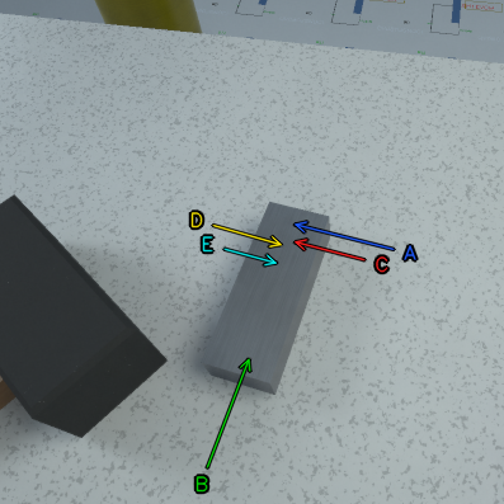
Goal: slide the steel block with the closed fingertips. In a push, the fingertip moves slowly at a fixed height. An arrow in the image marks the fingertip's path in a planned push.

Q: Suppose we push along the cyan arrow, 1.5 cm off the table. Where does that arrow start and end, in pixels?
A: From (224, 249) to (275, 262)

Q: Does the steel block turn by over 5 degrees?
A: Yes.
